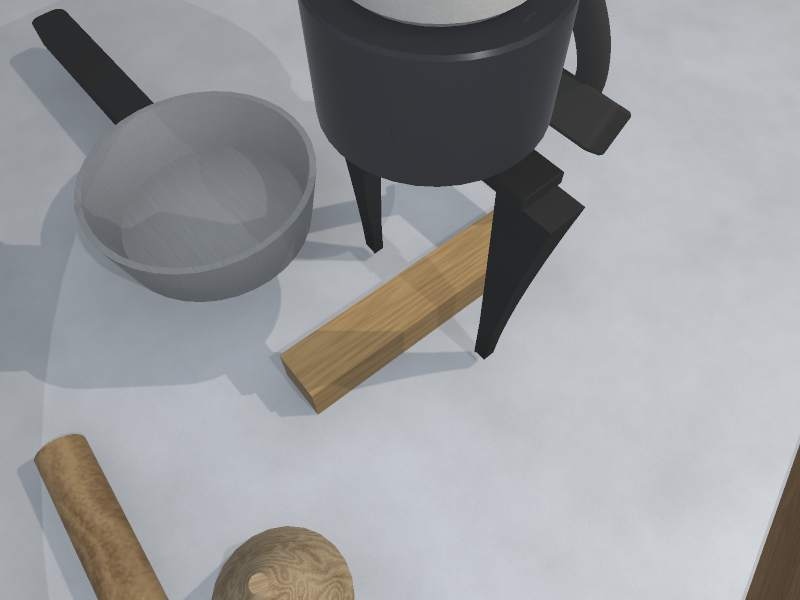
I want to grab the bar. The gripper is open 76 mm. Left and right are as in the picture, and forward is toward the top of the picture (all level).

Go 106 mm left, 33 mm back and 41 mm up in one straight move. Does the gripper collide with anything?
Yes
